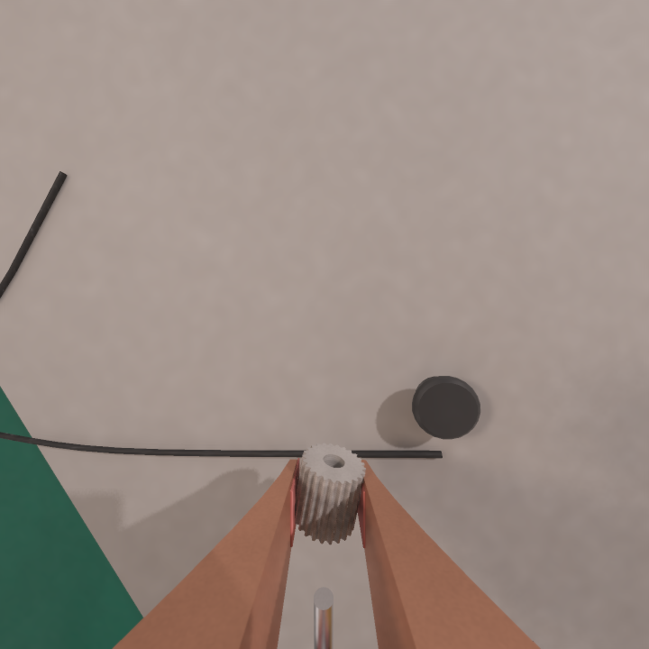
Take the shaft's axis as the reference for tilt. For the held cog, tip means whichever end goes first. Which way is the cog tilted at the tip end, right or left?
Left
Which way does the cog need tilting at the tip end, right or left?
Right
